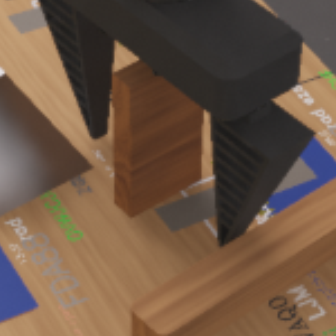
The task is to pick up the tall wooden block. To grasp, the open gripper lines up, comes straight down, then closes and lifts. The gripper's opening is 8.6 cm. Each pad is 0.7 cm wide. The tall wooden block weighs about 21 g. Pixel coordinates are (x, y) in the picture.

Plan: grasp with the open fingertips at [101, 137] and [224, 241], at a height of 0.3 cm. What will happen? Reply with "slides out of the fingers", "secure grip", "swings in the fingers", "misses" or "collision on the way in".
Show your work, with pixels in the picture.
Way in: clear.
The fingers overlap it by 7.1 cm from their tips.
Width at the pads: 1.1 cm
Once gripped, the pads press on it head-on.
Weight: about 21 g
Center of mass: [158, 129], 0.1 cm horizontally from the middle of where it's gripped
The pads can hold that.
Answer: secure grip
